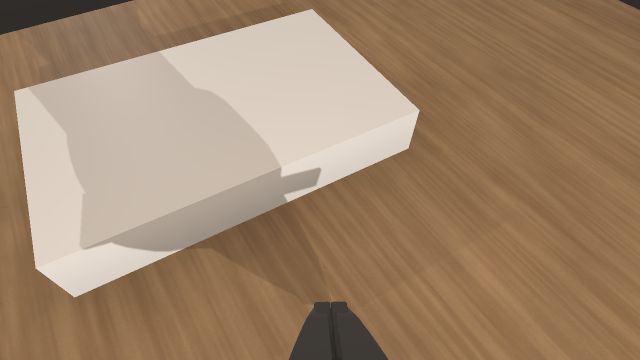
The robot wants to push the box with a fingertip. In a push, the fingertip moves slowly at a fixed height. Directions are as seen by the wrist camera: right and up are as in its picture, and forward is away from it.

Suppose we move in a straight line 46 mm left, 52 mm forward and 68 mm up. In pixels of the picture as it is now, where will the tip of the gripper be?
(245, 157)

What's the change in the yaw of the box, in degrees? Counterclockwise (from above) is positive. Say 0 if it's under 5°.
0

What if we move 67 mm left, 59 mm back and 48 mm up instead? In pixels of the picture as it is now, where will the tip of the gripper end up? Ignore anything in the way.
(78, 208)
